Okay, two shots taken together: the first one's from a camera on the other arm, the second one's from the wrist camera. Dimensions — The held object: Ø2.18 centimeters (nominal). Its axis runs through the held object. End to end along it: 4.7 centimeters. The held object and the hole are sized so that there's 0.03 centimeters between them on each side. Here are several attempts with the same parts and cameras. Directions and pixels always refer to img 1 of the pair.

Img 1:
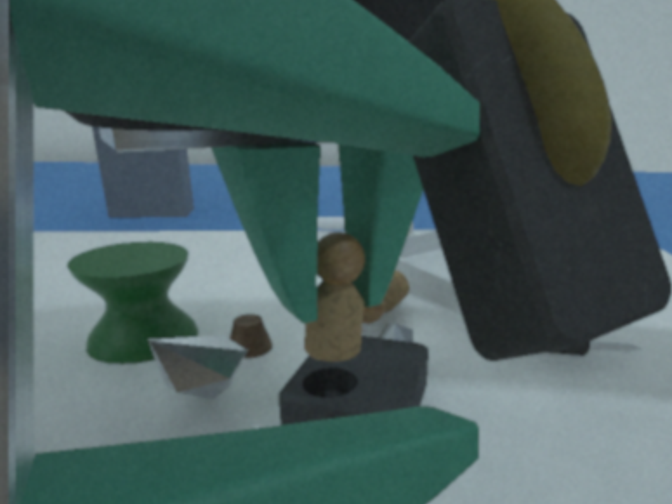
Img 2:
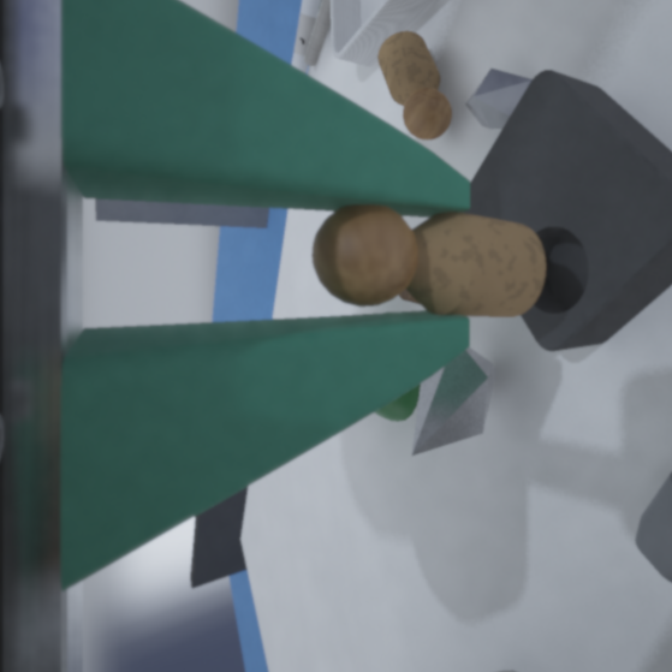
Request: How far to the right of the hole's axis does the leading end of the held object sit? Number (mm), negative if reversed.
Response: 1

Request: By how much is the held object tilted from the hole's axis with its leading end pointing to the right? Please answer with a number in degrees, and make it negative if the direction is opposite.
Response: -4

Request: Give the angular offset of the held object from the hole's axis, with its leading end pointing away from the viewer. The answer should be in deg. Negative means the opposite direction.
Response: -2

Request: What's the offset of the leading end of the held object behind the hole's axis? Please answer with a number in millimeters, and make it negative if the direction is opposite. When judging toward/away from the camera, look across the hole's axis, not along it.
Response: -2

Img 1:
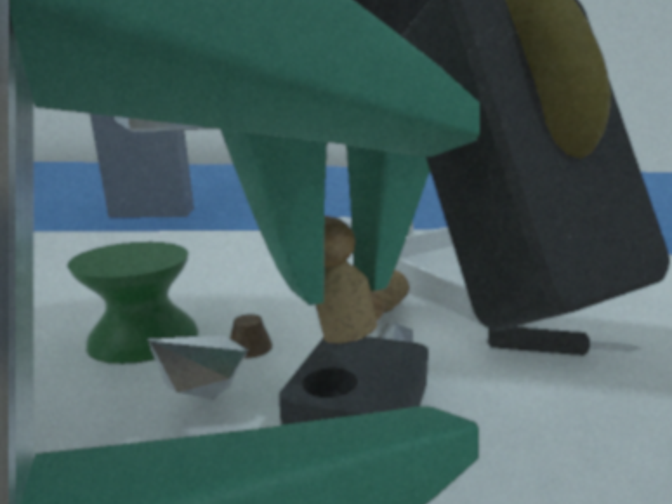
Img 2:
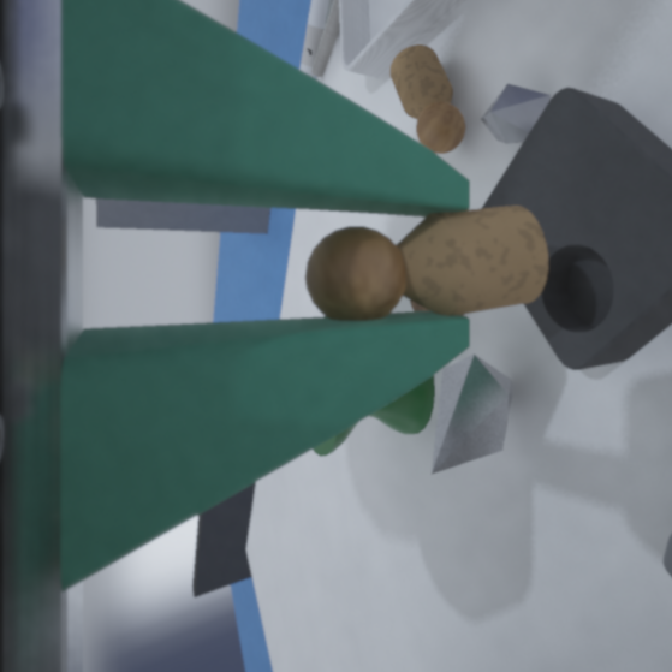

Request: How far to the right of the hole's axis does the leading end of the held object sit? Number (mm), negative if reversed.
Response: 8

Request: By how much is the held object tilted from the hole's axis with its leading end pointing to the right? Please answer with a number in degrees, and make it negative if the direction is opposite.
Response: 12

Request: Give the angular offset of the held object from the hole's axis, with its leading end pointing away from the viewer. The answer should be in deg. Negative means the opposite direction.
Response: -8

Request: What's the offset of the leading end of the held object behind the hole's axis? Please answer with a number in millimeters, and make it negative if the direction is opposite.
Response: 2

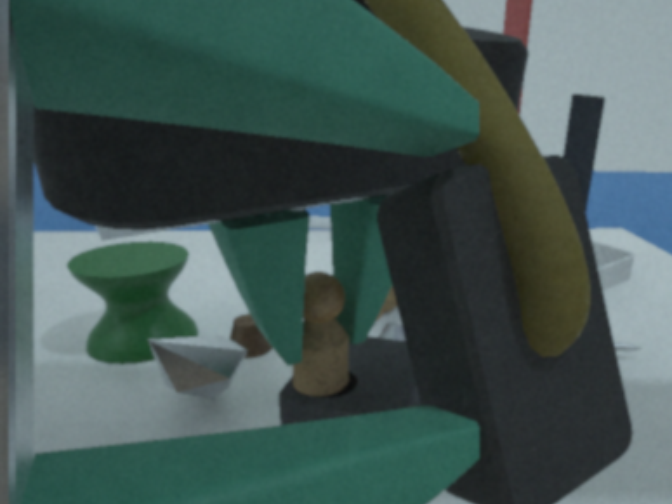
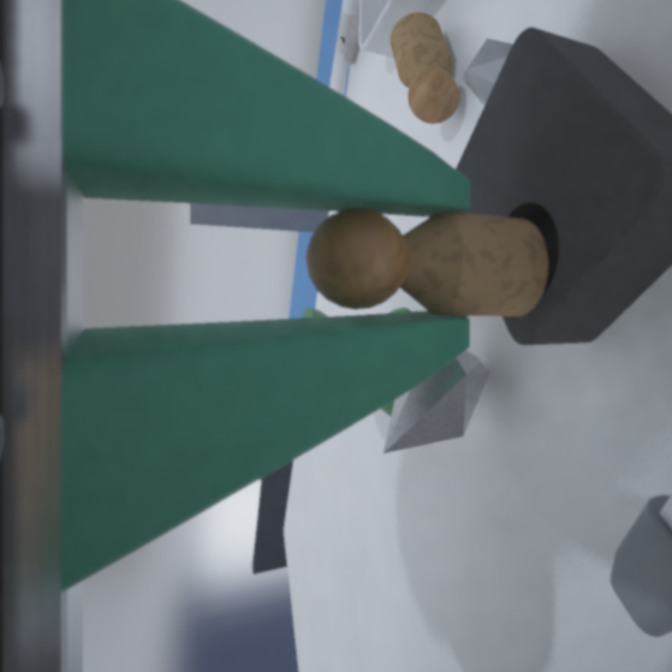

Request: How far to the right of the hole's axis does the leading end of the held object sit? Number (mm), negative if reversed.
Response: -4

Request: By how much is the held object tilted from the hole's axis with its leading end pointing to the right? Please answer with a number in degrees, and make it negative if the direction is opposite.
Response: 0

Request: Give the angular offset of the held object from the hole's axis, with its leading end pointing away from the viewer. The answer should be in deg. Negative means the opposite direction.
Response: -1

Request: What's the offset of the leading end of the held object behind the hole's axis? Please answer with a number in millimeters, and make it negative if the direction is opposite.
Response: 0

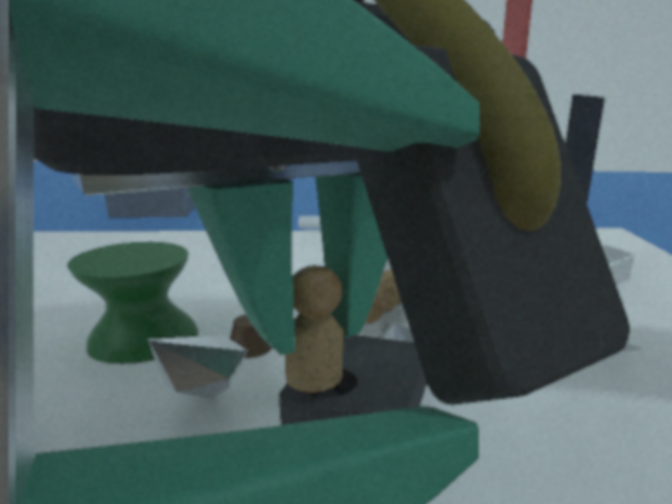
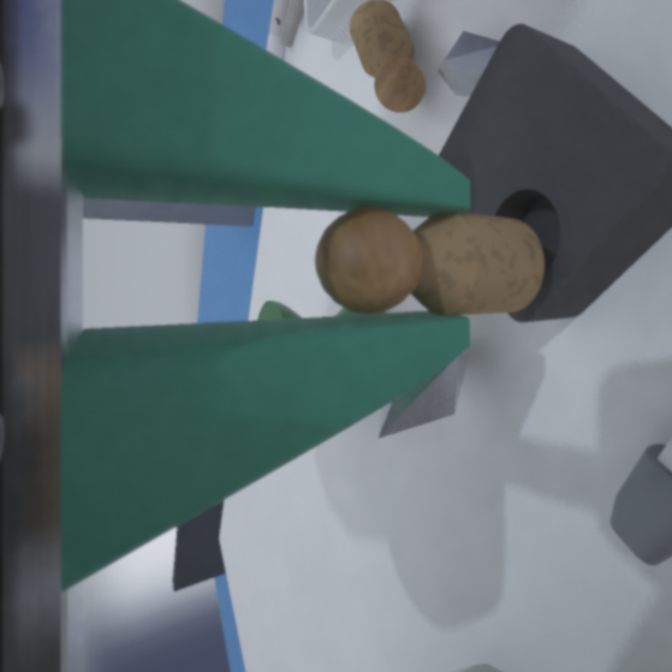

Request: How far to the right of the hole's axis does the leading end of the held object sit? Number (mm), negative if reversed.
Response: -6

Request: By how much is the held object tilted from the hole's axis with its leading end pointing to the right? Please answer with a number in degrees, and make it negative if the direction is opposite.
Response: -2

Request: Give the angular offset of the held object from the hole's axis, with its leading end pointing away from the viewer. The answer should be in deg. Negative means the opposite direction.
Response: 1

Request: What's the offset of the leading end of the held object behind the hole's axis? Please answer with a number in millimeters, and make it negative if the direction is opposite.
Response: -3

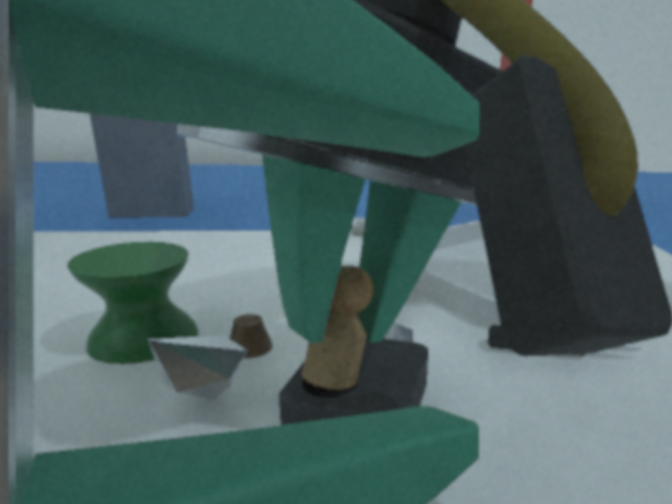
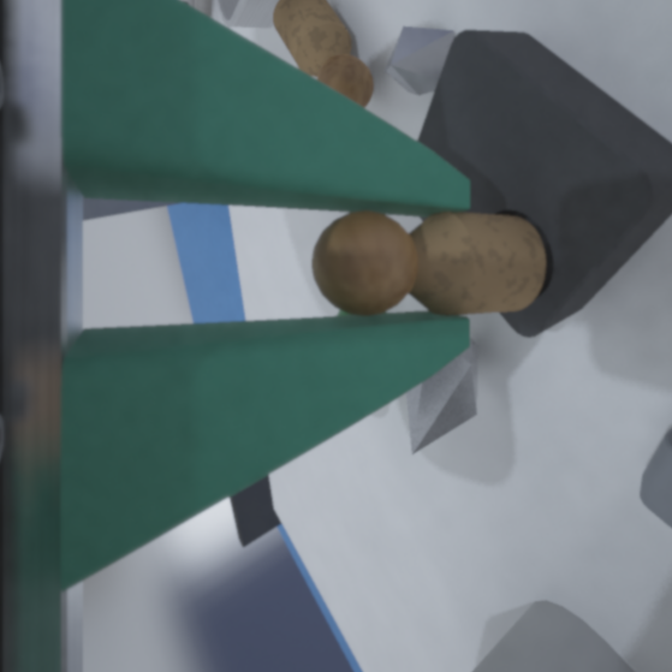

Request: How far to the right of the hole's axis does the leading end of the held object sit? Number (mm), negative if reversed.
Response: 0

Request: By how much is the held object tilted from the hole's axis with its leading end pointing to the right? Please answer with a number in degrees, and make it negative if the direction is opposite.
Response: -12

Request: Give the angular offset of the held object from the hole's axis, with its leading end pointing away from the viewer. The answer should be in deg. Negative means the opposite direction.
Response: -11

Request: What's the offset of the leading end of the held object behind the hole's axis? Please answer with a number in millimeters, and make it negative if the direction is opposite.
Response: -2
